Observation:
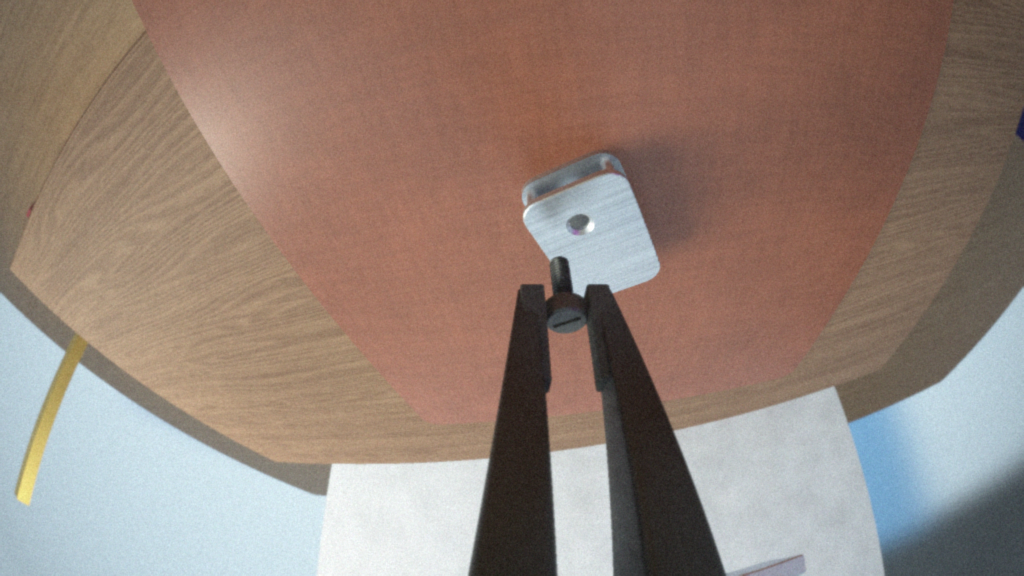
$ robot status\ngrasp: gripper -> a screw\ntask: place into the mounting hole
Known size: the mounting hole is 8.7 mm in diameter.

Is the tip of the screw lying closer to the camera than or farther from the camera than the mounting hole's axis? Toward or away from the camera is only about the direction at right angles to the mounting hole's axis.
farther
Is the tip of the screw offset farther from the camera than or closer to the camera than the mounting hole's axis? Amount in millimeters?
farther, 4 mm
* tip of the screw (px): (559, 262)
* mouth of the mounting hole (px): (580, 224)
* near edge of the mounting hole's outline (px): (578, 216)
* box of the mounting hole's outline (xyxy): [569, 216, 590, 232]
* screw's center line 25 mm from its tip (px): (565, 313)
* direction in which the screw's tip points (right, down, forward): [0.00, -0.76, 0.65]
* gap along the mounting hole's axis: 15 mm
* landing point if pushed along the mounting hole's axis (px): (555, 237)
